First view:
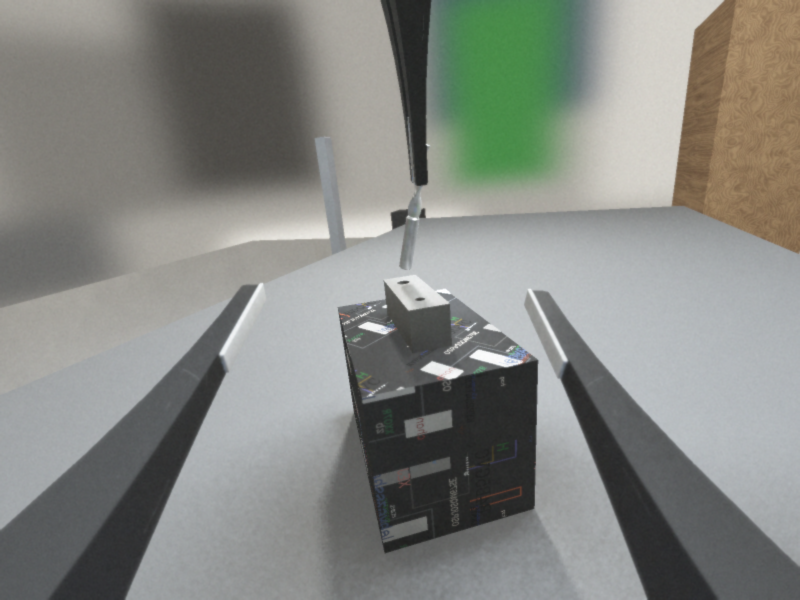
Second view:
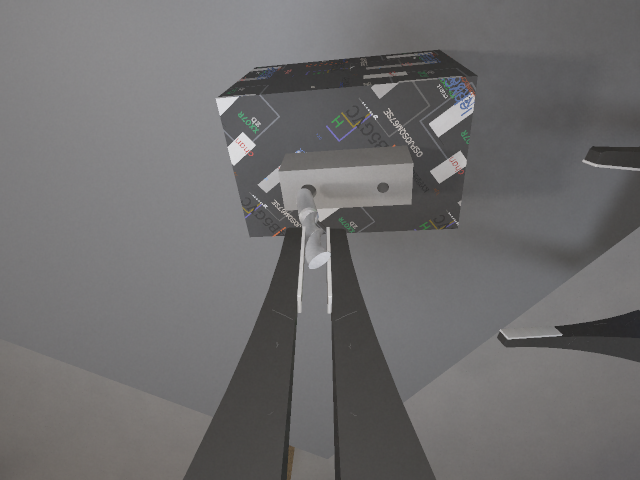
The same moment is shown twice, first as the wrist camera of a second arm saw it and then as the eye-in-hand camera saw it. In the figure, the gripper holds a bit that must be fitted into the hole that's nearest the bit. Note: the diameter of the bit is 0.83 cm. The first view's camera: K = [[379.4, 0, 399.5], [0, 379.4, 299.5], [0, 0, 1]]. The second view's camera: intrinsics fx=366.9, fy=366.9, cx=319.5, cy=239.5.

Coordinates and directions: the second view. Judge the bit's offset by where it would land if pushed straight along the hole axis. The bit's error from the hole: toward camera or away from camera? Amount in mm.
Toward camera, 2 mm.
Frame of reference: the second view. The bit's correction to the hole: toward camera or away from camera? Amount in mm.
Away from camera, 2 mm.
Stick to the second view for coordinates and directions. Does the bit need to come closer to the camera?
No.
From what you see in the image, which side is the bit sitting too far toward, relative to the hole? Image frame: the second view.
The left
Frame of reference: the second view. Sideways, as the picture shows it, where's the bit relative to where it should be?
Too far left
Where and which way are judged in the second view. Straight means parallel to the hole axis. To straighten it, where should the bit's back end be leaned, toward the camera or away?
It should be leaned away from the camera.
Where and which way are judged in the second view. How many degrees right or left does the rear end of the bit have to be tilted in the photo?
7.2° left.
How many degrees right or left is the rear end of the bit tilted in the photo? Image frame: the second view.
7.2° right.
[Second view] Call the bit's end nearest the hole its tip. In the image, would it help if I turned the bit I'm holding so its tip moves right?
Yes
